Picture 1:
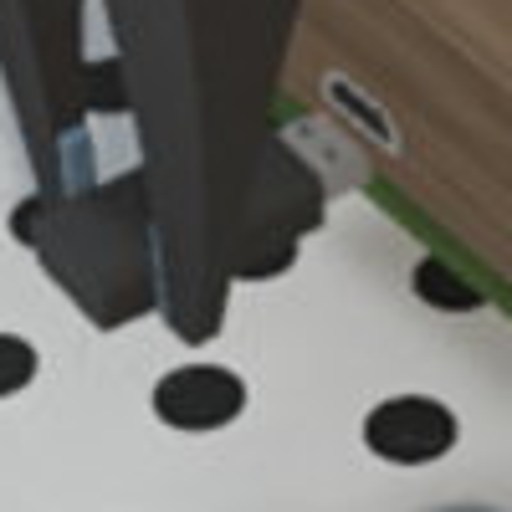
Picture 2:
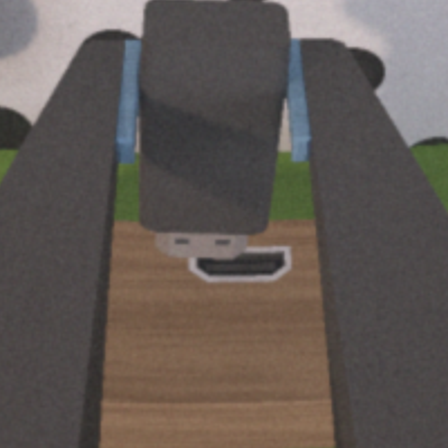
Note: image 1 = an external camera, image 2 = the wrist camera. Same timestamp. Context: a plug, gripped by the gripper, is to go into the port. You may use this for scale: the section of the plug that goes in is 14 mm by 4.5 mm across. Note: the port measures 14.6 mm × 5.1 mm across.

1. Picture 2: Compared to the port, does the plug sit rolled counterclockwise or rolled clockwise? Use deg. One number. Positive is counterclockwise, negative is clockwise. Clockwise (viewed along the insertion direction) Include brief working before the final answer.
Across its leading end, its midline runs from (155, 246) to (246, 248)
Matched to the port, that would run from (155, 246) to (246, 248)
So it's rolled about 0°
Final answer: 0
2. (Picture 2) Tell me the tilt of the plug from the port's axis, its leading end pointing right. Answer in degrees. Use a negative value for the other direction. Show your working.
Leading end at (201, 247)
30 mm back along its center line: (210, 109)
If it were straight, that would be at (197, 109)
The difference has a component of 13.3 px right
At about 7.43 px/mm, that's 13.3 / 7.43 = 1.8 mm
Its rear end leans asin(1.8 / 30) = 3° that way, so its leading end points left
Final answer: -3
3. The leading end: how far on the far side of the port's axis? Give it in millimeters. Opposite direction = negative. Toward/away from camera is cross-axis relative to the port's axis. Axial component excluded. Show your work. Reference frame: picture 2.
Picture 2: leading end at (201, 247), port at (240, 264)
Picture 1: leading end at (343, 142), port at (360, 109)
Let g be the gap along the axis, d the offset away from picture 2's camera, and s the offset to the right in picture 2
s ≈ -6.2 mm
In picture 2 it looks 2.5 mm out along the axis: 0.61 g + 0.79 d + 0.03 s = 2.5
In picture 1 it looks 4.3 mm out along the axis: 0.9 g + 0.33 d + 0.29 s = 4.3
Solving: g = 7.7 mm, d = -2.6 mm
Final answer: -2.6
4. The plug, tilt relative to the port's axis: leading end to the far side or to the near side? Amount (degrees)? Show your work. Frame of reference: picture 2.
Leading end at (201, 247)
30 mm back along its center line: (210, 109)
If it were straight, that would be at (197, 109)
The difference has a component of 0.3 px to the far side
At about 5.04 px/mm, that's 0.3 / 5.04 = 0.1 mm
Its rear end leans asin(0.1 / 30) = 0° that way
Final answer: 0 deg
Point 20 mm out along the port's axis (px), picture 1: (247, 170)
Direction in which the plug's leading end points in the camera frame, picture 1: [0.81, -0.42, 0.42]
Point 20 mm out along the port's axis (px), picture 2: (241, 183)
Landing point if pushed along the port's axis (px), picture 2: (201, 277)
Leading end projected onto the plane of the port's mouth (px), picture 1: (387, 118)
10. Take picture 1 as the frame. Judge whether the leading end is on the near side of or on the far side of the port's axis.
Near side
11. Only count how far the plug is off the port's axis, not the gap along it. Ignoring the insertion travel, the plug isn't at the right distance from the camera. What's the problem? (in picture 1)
It's too close to the camera.
